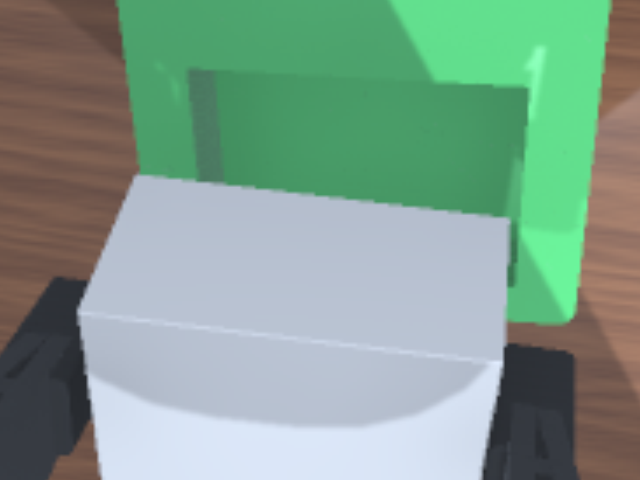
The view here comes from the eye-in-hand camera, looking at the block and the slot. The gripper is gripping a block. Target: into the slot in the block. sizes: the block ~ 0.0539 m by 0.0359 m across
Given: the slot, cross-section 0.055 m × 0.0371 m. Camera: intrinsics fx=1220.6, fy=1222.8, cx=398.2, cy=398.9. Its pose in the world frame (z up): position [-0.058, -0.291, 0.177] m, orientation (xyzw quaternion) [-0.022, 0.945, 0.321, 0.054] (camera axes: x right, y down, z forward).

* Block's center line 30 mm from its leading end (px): (288, 431)
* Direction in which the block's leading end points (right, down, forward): [0.09, -0.70, 0.71]
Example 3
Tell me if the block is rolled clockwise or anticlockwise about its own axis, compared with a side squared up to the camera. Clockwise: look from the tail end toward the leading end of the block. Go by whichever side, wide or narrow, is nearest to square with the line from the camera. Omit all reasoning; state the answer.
Anticlockwise
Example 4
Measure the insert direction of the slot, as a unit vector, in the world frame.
[0.00, 0.00, -1.00]
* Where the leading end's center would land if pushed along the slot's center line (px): (344, 209)
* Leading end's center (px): (318, 291)
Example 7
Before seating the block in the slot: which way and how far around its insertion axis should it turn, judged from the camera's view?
counterclockwise 4.8°
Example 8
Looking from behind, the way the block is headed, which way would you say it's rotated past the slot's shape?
Clockwise.
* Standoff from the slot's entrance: 26.2 mm
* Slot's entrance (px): (357, 183)
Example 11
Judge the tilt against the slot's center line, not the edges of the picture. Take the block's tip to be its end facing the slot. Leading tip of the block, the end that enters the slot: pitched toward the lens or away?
Toward the lens
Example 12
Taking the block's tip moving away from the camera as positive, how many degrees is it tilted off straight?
-6.3°
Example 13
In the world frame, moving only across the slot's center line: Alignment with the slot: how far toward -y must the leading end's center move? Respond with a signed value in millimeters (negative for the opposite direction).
5.1
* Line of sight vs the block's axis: 40.4°
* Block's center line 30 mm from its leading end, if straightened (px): (281, 411)
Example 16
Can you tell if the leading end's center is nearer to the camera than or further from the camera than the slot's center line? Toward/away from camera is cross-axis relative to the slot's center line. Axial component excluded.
Further
